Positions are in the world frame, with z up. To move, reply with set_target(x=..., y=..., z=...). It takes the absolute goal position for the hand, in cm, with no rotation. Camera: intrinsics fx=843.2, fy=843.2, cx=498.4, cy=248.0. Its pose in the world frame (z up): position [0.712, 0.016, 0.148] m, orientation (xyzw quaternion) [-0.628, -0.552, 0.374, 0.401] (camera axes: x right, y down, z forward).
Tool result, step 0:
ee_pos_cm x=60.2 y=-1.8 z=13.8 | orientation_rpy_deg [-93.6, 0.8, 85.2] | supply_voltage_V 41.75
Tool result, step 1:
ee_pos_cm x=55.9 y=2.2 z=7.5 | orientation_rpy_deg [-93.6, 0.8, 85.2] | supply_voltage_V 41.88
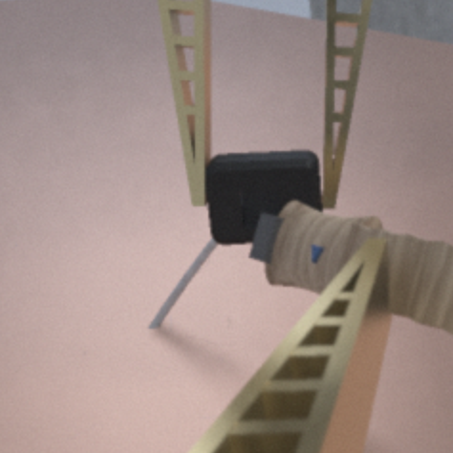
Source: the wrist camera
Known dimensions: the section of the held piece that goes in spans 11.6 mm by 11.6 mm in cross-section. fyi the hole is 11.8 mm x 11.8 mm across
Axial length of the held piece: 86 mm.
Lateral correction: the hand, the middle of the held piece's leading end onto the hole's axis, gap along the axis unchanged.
set_target(x=56.0, y=1.6, z=7.0)

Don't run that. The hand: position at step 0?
x=60.2 y=-1.8 z=13.8

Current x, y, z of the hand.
x=55.9 y=2.2 z=7.5
